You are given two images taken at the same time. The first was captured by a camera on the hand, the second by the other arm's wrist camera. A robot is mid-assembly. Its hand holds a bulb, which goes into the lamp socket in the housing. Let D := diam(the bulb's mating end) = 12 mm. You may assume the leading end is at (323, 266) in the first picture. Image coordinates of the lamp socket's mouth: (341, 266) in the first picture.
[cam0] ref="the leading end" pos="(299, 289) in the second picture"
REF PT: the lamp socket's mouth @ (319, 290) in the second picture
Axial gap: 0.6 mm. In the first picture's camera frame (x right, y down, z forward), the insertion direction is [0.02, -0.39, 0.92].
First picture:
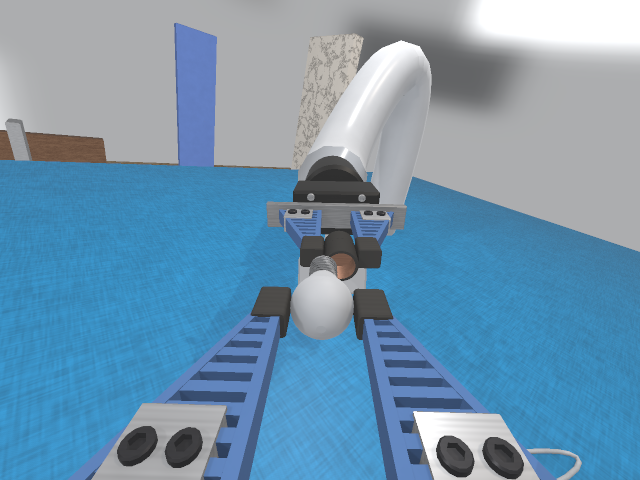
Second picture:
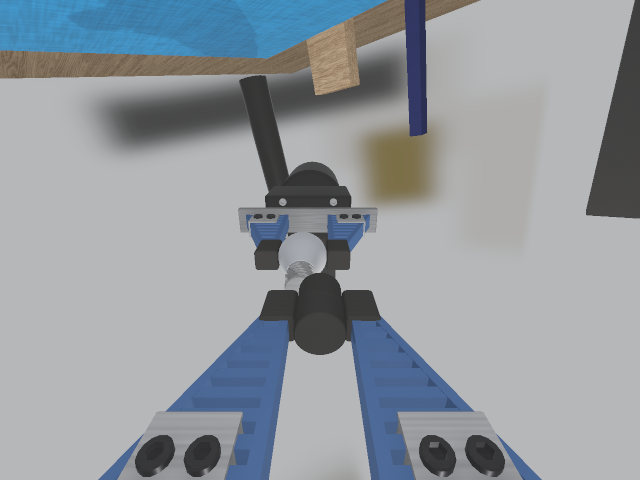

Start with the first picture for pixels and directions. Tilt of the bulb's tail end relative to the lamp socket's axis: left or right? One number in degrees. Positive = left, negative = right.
1
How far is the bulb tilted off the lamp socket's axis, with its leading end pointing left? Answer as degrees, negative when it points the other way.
-1
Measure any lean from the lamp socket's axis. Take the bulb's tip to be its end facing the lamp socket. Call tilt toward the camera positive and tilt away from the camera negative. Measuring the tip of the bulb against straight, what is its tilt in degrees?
+4°
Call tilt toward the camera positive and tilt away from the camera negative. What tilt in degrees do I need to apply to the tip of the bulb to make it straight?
-4°
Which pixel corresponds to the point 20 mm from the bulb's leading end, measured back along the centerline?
(322, 295)
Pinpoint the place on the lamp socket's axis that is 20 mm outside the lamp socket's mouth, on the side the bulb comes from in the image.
(343, 292)
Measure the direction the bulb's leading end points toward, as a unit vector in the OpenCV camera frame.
[0.03, -0.45, 0.89]
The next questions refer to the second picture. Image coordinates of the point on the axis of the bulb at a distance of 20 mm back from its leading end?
(302, 262)
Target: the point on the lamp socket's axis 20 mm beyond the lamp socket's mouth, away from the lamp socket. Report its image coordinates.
(319, 266)
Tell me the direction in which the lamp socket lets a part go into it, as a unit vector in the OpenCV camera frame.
[0.00, 0.37, -0.93]
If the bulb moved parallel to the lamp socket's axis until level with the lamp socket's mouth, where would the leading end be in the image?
(299, 290)
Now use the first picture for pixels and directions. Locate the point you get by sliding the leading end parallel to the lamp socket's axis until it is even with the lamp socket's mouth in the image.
(323, 266)
